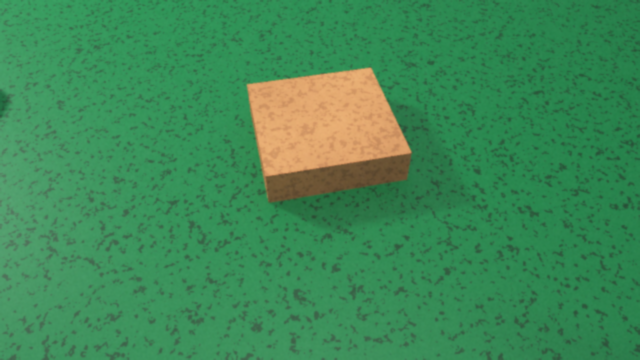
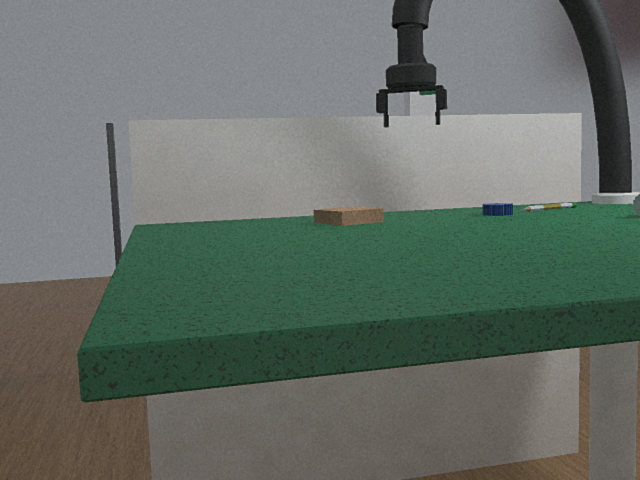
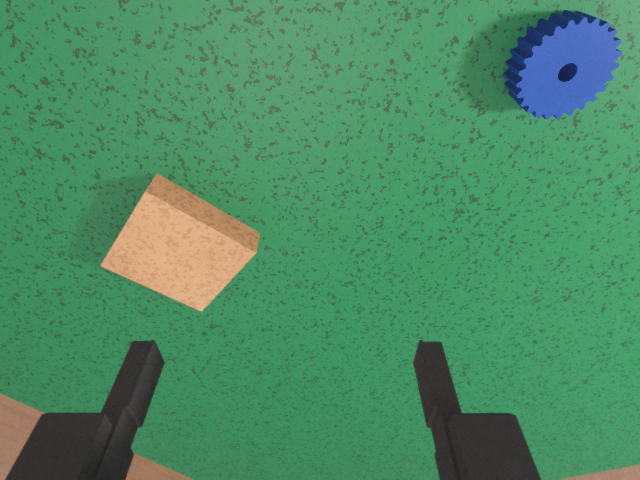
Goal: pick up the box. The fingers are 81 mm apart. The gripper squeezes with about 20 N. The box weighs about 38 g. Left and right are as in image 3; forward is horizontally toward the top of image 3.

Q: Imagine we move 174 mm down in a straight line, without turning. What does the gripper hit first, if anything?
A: The table
